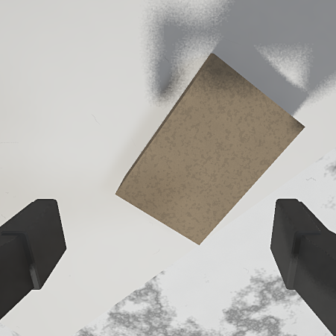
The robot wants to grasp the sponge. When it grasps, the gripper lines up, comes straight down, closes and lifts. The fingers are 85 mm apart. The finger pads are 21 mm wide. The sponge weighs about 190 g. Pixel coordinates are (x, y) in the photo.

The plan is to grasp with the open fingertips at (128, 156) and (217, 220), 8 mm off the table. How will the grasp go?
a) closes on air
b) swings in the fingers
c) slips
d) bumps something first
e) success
e
